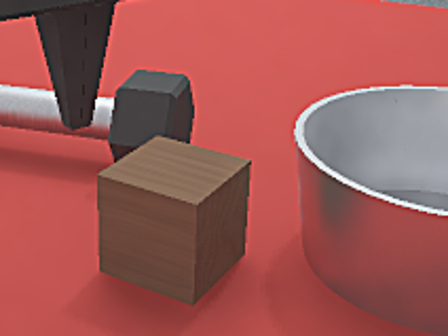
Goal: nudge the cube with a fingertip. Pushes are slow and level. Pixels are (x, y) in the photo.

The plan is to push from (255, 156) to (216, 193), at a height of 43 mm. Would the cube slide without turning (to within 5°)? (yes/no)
no
